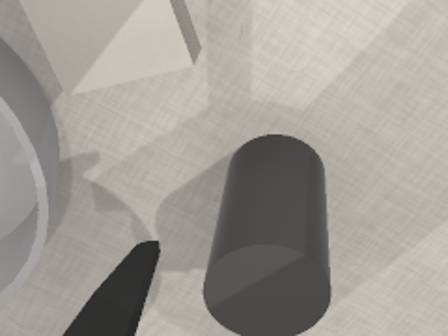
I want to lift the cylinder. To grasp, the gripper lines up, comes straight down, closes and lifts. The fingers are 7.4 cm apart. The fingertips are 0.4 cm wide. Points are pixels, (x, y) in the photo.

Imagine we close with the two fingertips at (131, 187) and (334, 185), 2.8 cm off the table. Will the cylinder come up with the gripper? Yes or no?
No
